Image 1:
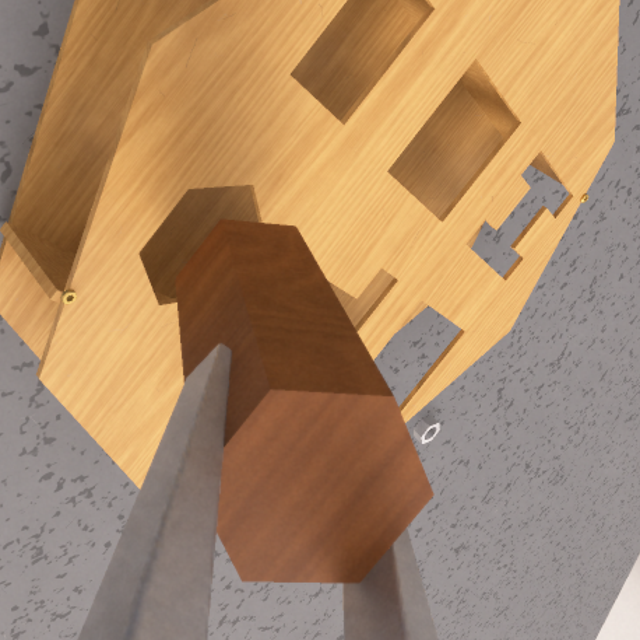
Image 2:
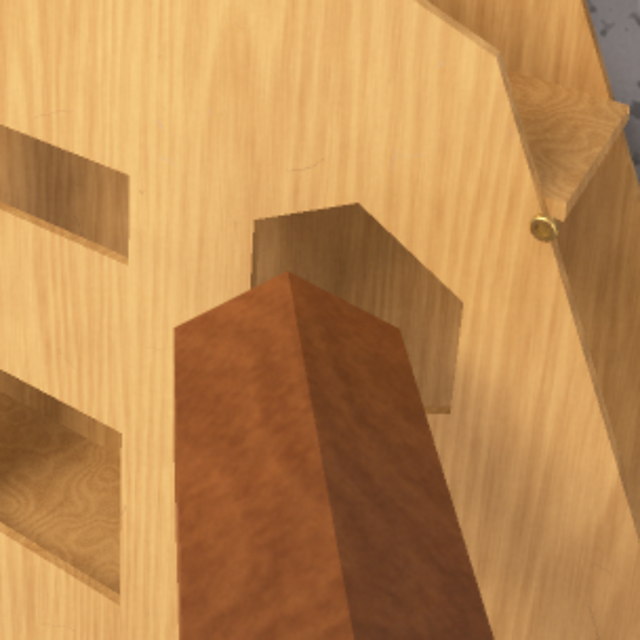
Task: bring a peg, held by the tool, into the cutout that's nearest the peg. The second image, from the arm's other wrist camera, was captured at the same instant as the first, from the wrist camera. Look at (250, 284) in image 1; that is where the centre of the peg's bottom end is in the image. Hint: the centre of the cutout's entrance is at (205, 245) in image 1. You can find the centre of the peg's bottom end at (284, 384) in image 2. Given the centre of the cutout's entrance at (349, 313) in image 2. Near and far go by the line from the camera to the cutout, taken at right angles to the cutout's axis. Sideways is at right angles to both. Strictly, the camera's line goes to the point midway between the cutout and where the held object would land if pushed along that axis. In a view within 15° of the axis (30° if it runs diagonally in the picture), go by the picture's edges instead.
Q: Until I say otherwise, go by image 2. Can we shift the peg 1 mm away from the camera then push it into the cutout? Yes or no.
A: No. That move goes the wrong way. Tilt the peg's tail end 27.4° left and 20.4° away from the camera, pivoting on its tip. Twist it 2.7° clockwise, as seen from its tail end. Move the peg 1 mm toward the camera. Then push it straight in.
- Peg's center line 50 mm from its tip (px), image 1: (277, 368)
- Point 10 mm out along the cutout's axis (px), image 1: (225, 264)
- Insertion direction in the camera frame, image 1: [-0.59, -0.50, 0.64]
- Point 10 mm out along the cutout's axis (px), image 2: (321, 347)
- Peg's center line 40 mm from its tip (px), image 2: (317, 594)
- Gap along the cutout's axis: 20 mm
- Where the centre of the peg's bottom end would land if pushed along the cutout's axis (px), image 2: (342, 314)
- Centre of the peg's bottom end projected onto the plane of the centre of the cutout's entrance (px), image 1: (209, 244)
